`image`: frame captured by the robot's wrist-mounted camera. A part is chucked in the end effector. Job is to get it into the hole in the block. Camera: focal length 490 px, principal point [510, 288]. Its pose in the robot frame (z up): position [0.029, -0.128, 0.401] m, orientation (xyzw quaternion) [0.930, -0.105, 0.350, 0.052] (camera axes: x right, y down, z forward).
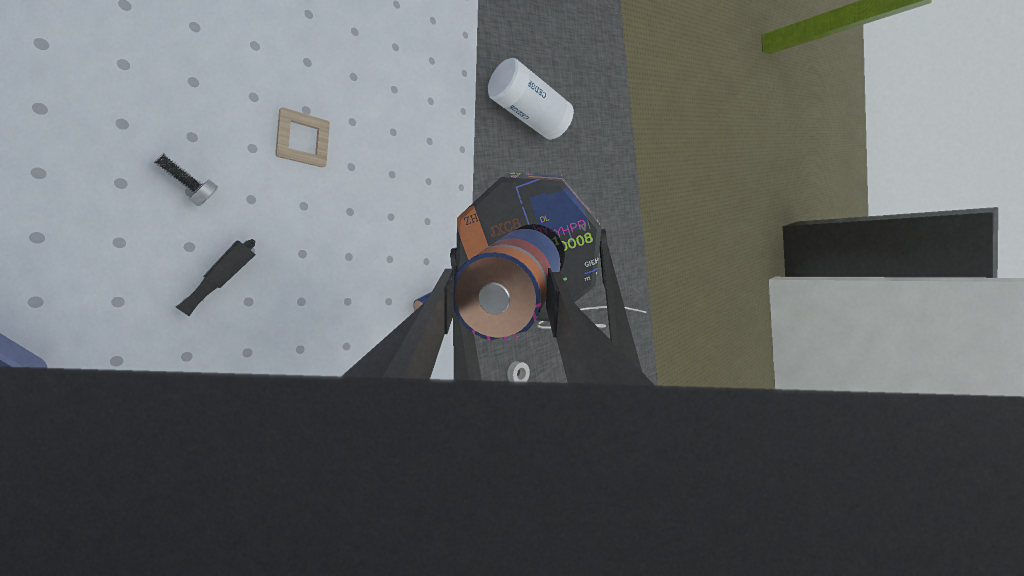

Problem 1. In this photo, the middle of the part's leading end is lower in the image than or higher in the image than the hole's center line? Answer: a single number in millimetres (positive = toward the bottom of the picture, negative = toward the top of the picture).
-2.4
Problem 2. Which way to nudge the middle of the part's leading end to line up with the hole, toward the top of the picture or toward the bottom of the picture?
Down
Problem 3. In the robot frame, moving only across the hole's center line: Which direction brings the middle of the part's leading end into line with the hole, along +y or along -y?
-y
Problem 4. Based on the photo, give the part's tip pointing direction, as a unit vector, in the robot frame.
[0.81, 0.05, -0.58]
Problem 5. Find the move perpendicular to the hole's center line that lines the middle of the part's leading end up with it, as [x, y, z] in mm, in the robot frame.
[0.9, -2.6, 0.7]
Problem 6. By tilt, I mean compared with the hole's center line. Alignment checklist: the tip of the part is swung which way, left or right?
right
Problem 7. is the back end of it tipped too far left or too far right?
left
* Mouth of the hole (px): [533, 255]
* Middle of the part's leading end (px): [526, 263]
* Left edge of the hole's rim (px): [502, 254]
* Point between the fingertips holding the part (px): [502, 286]
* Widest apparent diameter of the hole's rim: 62 px
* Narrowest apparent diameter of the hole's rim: 61 px
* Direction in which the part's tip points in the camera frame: [0.21, -0.25, 0.95]
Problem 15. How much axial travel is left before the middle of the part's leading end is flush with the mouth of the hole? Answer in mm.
Can't tell exactly when looking along the axis: roughly 22 to 44 mm. A look from the side would settle it.
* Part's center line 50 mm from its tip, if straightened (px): [514, 300]
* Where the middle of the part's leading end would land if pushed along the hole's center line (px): [530, 249]
